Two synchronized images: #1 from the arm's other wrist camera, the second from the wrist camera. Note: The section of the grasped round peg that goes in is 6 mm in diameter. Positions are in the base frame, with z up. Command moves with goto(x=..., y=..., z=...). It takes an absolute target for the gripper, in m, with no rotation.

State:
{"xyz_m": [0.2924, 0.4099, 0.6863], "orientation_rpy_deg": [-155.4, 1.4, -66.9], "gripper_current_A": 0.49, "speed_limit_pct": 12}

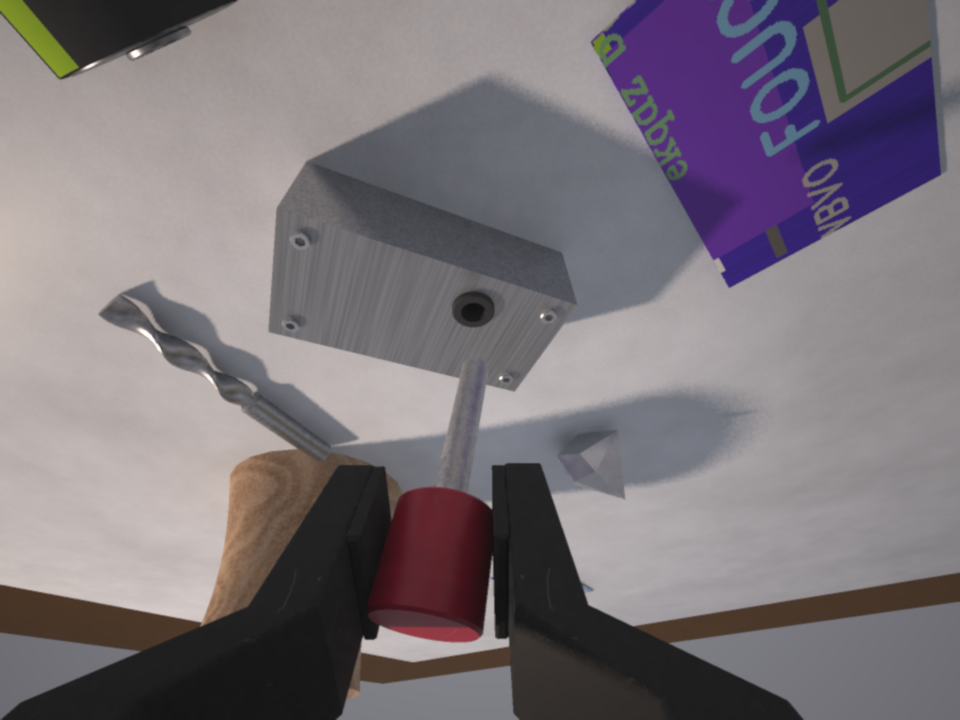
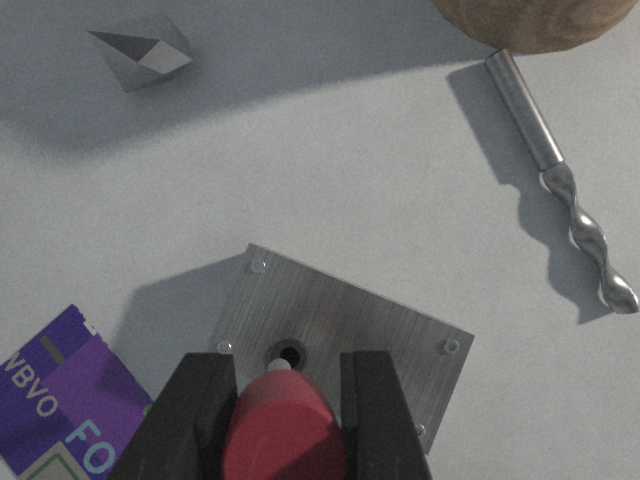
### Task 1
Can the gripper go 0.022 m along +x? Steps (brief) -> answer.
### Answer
Now at [0.2924, 0.4099, 0.6863]
Move by [0.0220, 0.0000, 0.0000]
x: 0.2924 + 0.0220 = 0.3144
y: 0.4099 + 0.0000 = 0.4099
z: 0.6863 + 0.0000 = 0.6863
=> goto(x=0.3144, y=0.4099, z=0.6863)
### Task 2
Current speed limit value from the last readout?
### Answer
12%
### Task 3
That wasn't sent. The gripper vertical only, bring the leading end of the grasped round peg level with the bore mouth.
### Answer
goto(x=0.2924, y=0.4099, z=0.6682)
